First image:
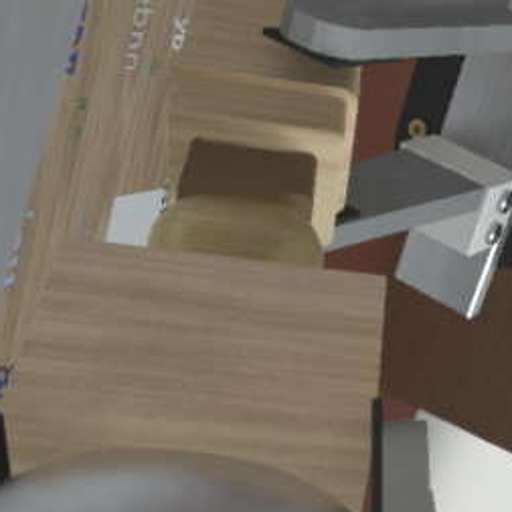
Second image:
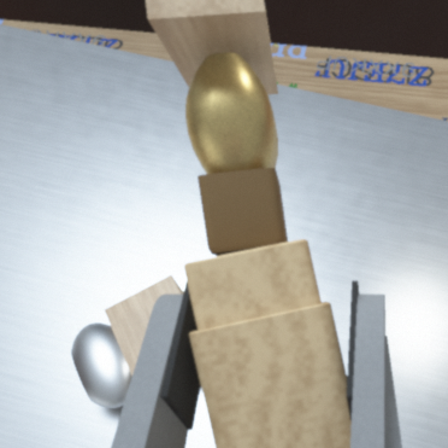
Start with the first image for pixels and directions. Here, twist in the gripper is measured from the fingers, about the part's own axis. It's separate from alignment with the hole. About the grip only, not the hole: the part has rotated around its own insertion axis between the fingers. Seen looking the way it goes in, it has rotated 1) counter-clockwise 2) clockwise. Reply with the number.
2
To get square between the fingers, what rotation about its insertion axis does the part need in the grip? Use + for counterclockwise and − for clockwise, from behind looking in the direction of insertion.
8.7°
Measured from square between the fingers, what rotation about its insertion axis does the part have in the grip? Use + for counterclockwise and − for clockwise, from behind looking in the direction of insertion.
-8.7°
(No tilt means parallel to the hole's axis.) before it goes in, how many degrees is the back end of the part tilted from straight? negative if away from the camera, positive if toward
+4.6°
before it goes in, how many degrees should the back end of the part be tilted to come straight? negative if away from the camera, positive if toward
-4.6°
